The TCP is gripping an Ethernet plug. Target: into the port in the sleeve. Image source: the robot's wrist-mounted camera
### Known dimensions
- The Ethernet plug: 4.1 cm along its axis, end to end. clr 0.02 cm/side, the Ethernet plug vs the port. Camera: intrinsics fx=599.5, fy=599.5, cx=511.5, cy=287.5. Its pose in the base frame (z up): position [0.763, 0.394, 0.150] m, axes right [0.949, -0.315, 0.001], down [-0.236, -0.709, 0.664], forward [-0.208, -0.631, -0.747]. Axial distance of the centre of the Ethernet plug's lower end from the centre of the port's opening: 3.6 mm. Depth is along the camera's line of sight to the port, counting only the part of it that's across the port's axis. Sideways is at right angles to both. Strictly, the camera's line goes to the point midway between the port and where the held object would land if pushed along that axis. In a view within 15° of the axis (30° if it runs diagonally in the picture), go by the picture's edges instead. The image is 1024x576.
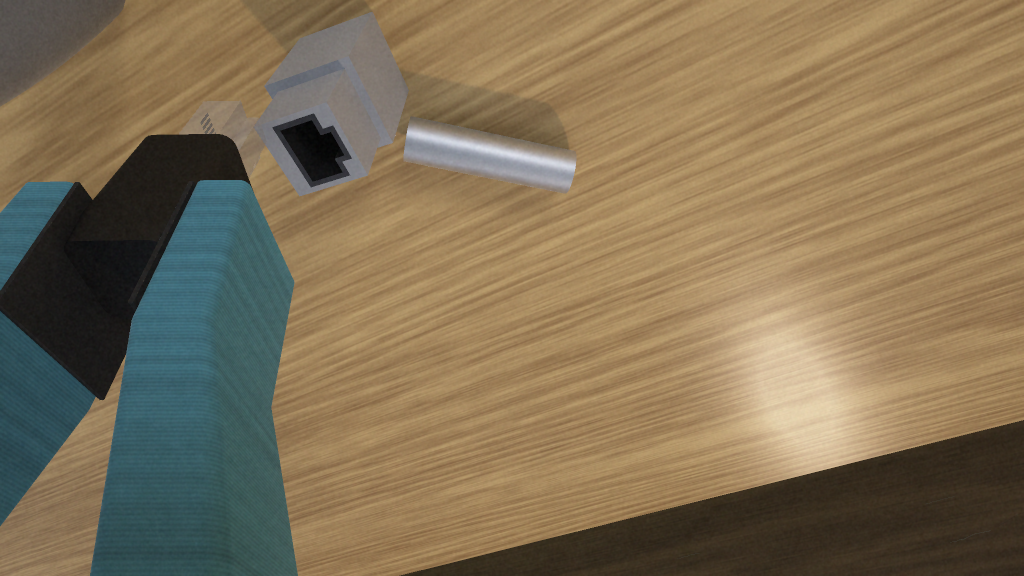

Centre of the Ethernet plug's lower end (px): (233, 129)
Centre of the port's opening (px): (312, 152)
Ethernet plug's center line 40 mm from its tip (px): (139, 276)
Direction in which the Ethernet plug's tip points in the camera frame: [-0.01, -0.69, 0.72]
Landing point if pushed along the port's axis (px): (240, 120)
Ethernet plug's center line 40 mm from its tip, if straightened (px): (131, 268)
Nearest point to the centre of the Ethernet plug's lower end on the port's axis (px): (307, 161)

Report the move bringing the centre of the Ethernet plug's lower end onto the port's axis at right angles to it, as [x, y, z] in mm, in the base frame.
[9.5, -10.1, 0.0]

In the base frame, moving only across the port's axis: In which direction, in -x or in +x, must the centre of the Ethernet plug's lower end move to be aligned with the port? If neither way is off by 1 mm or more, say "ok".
+x

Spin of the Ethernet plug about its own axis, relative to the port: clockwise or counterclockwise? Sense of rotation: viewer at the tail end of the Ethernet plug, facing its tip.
Clockwise

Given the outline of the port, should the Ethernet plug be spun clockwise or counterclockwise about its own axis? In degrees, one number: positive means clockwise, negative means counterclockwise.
-18

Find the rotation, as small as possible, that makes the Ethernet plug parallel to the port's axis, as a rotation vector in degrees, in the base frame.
[-2, 0, 0]

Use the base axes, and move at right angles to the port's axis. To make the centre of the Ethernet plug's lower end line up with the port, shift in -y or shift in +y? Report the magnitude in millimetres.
-y, 10 mm

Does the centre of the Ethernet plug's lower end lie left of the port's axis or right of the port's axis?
Left

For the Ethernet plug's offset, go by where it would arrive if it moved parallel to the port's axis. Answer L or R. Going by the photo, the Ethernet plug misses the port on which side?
L

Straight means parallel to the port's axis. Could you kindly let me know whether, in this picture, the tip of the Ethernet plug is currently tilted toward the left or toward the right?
The tip is tilted toward the left.

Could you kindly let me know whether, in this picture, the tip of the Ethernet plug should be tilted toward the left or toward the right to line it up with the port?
The tip should be tilted toward the right.

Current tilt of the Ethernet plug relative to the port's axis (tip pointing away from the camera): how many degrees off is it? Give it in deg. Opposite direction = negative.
-1
